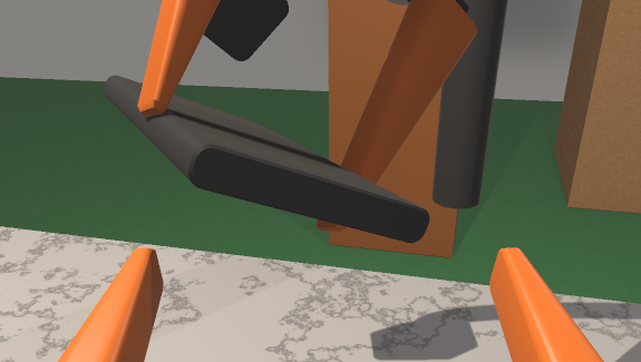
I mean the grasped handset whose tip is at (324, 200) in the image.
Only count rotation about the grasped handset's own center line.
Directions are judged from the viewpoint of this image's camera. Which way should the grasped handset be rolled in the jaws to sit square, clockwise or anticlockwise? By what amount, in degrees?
clockwise, 16.2°
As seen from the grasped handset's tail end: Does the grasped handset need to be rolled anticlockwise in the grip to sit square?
yes
